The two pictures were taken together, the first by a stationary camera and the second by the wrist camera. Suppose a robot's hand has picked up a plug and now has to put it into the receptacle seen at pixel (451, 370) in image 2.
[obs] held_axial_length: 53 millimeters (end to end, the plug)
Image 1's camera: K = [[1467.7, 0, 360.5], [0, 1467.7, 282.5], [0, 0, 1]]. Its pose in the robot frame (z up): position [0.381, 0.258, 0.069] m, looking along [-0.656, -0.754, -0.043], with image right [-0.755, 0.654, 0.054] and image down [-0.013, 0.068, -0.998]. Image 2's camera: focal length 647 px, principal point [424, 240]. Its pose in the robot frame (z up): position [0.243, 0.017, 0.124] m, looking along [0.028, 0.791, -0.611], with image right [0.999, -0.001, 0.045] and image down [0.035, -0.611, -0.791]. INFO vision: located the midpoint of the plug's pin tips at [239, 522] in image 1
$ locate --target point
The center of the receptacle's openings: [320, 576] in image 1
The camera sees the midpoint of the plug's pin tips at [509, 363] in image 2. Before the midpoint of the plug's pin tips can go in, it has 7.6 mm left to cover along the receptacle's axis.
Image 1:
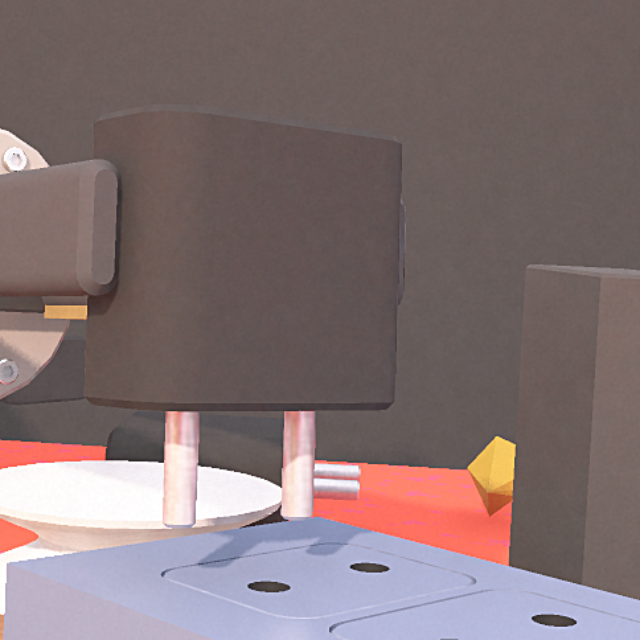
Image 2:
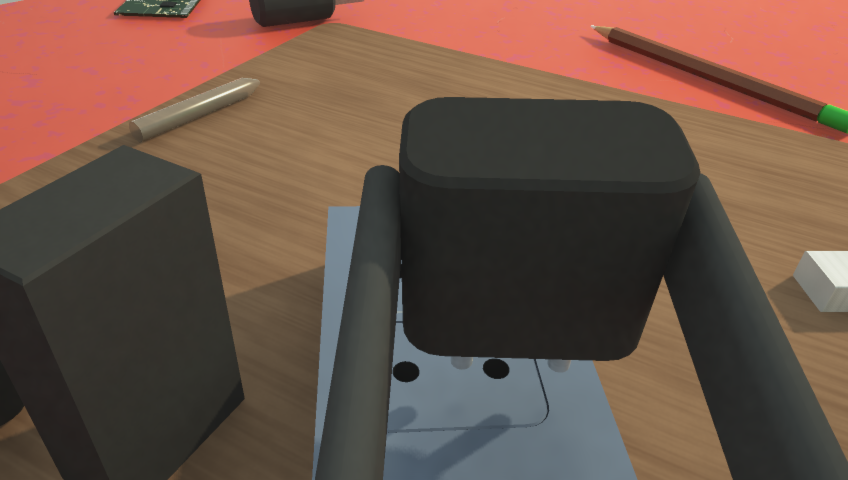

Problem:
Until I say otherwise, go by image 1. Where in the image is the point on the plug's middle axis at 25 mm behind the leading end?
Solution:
[246, 334]
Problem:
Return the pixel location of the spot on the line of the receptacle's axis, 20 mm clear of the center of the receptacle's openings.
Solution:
[328, 430]
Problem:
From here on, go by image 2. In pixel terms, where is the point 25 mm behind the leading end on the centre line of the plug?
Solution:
[523, 274]
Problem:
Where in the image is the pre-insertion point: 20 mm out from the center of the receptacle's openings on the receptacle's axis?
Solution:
[458, 299]
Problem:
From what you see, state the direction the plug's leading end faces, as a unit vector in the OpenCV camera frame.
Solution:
[-0.01, 0.74, 0.67]
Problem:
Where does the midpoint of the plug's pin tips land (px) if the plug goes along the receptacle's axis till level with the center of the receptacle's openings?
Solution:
[505, 388]
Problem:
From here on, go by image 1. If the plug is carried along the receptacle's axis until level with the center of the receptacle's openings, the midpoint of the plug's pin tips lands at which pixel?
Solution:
[236, 579]
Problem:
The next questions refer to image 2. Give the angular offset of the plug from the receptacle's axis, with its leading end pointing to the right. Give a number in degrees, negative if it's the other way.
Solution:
1
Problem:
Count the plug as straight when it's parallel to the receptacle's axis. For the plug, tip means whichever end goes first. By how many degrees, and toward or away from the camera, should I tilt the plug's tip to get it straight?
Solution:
5 degrees, toward the camera.
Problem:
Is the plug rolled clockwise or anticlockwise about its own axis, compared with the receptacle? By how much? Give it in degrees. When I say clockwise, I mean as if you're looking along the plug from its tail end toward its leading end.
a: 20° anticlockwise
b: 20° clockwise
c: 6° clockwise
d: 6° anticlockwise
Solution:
c
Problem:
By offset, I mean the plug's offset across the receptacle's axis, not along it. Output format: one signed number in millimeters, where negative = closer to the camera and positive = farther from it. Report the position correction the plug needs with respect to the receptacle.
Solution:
3
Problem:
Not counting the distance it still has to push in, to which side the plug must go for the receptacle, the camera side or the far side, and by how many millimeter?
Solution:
To the far side, 3 mm.
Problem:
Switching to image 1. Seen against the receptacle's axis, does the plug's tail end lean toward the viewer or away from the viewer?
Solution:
Away
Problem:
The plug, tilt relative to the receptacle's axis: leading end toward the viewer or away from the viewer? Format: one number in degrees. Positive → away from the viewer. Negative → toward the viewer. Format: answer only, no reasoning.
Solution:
-5
